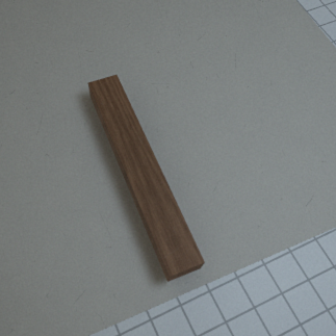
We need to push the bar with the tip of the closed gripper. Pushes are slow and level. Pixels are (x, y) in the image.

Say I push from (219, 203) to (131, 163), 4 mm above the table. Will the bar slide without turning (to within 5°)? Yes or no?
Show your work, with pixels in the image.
In the image, it goes mostly left.
The center of mass is at (139, 168).
The push's line passes through the center of mass.
Pushing left, through the center of mass, slides it with almost no turn.
Answer: Yes
